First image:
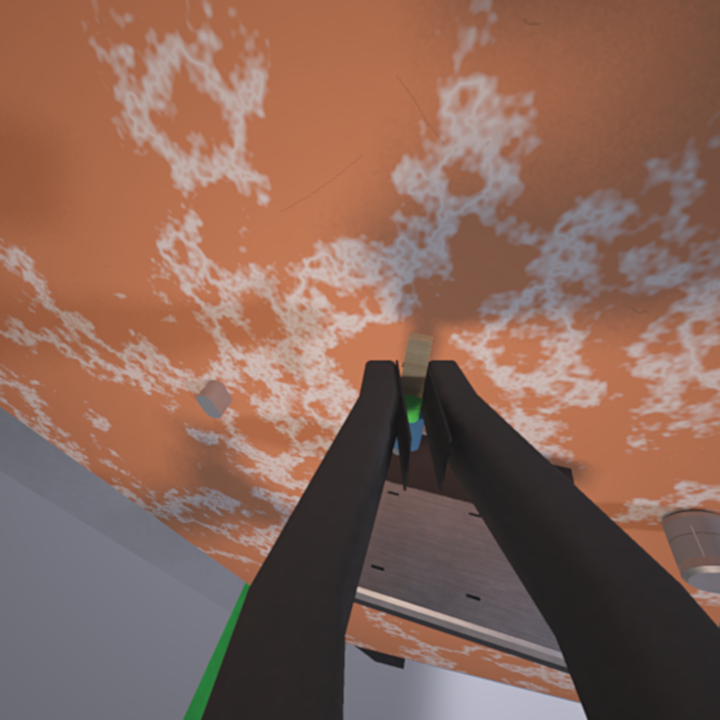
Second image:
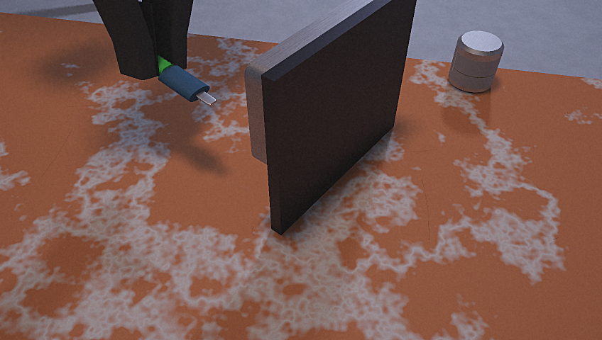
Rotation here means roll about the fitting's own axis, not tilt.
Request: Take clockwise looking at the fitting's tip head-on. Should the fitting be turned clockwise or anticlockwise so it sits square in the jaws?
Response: clockwise

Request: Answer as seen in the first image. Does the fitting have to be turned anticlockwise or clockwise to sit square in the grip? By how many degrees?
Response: 16° anticlockwise
